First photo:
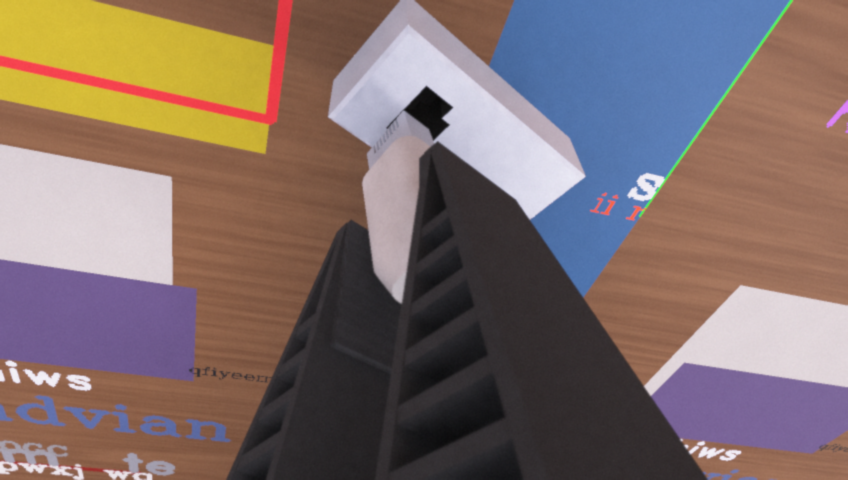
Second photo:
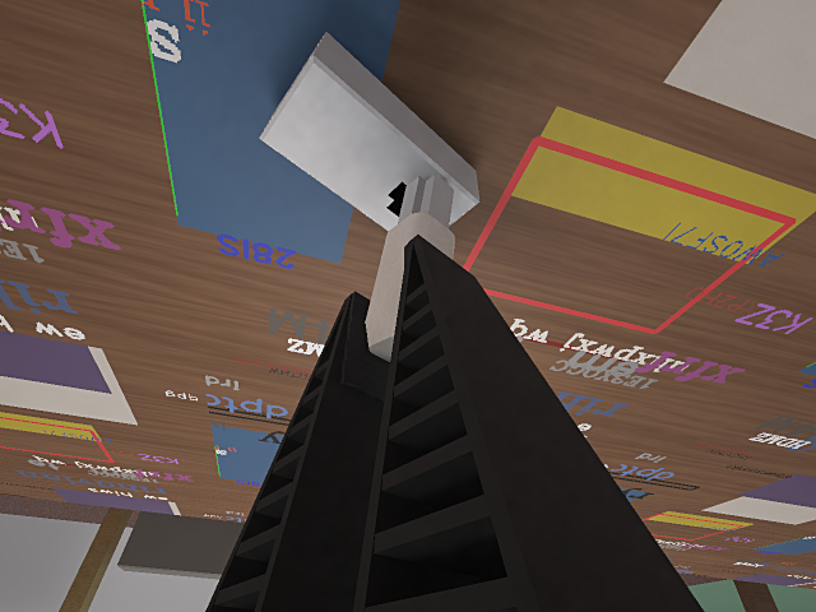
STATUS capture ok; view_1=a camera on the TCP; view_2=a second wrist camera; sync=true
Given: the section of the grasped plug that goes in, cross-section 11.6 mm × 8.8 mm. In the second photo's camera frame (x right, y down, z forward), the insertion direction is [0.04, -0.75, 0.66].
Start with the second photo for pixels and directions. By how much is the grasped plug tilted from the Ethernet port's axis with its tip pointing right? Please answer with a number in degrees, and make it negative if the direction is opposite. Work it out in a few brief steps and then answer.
Tip at [428, 193]
10 mm back along its center line: [423, 221]
If it were straight, that would be at [428, 217]
The difference has a component of 4.5 px left
At about 4.15 px/mm, that's 4.5 / 4.15 = 1.1 mm
Its rear end leans asin(1.1 / 10) = 6° that way, so its tip points right
Answer: +6
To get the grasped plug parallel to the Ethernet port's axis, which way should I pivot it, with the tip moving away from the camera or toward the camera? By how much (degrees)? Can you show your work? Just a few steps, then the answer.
If it were straight, the grasped plug would be seen about 33° from end-on
It's seen about 41° from end-on
Its rear end leans 41 - 33 = 8° away from the camera, so its tip points toward the camera
Answer: 8 degrees away
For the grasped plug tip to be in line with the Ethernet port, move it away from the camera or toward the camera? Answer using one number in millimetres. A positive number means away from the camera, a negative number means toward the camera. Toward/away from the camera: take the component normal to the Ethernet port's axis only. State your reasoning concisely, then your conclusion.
The second photo: tip at [428, 193], Ethernet port at [411, 201]
The first photo: tip at [397, 141], Ethernet port at [419, 117]
Let g be the gap along the axis, d the offset away from the second photo's camera, and s the offset to the right in the second photo
s ≈ 4.5 mm
In the second photo it looks -2.3 mm out along the axis: 0.57 g + 0.82 d - 0.03 s = -2.3
In the first photo it looks 4.3 mm out along the axis: 0.51 g - 0.86 d - 0.06 s = 4.3
Solving: g = 2.1 mm, d = -4.1 mm
Answer: +4.1
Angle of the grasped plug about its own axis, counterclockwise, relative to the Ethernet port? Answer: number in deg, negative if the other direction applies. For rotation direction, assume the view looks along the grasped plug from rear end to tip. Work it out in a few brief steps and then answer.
Across its tip, its midline runs from [416, 183] to [441, 203]
Matched to the Ethernet port, that would run from [416, 183] to [441, 203]
So it's rolled about 0°
Answer: 0
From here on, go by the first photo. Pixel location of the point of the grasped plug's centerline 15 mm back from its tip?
[407, 176]
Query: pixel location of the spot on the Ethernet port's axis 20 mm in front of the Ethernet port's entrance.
[423, 177]
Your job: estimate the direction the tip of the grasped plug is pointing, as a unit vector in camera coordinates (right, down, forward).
[-0.15, -0.56, 0.81]
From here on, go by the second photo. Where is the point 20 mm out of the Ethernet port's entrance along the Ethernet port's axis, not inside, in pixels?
[408, 251]
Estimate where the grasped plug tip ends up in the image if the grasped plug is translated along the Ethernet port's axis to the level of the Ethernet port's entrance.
[428, 188]
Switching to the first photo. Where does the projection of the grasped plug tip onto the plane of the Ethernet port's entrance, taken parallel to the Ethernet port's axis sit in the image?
[397, 135]
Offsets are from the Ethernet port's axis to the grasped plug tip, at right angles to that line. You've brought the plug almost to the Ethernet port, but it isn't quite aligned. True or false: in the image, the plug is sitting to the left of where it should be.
True
